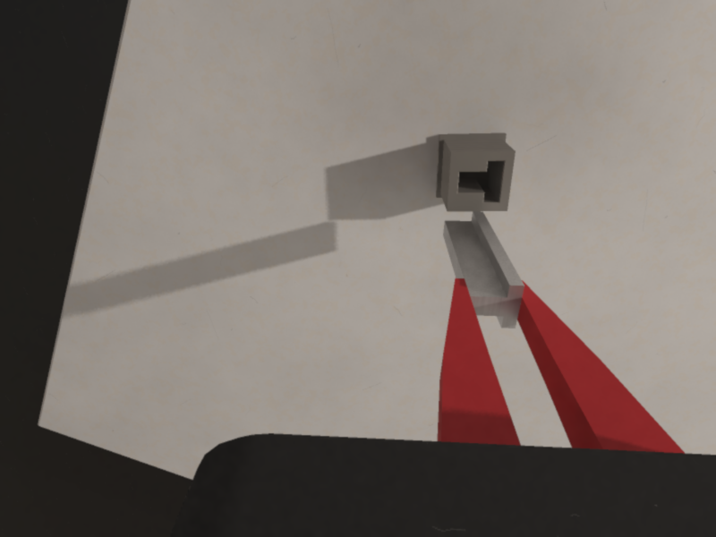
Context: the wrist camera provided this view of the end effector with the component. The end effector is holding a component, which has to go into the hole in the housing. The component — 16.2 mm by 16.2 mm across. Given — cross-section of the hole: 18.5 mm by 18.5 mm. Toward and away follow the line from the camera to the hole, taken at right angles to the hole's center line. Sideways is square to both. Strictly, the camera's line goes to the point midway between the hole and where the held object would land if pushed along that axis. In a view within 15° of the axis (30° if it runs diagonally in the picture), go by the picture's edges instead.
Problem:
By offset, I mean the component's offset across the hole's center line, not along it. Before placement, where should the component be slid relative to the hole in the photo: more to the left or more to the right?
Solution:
It should be slid more to the right.

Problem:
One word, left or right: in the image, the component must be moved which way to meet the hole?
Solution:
right

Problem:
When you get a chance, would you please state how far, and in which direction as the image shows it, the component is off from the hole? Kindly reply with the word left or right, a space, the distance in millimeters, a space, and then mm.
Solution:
left 15.6 mm

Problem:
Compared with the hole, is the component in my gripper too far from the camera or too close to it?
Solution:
It's too far from the camera.

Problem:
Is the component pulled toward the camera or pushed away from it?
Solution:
pushed
